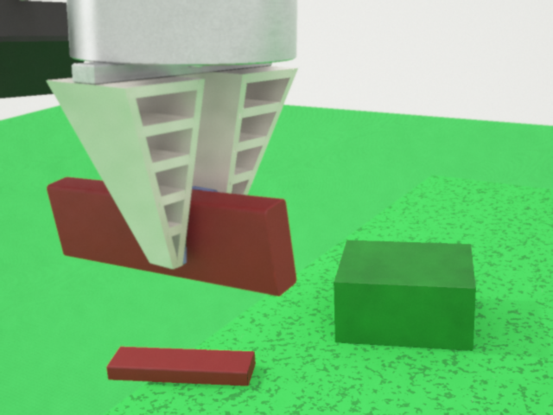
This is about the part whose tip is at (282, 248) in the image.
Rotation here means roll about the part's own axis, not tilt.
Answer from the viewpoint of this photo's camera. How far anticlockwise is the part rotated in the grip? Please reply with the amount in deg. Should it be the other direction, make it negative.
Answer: 9
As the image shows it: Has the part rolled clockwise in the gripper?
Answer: no
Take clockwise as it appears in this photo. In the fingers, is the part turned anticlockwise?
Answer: yes
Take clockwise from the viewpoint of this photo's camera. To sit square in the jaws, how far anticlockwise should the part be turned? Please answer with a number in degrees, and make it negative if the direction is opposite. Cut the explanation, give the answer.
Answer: -9
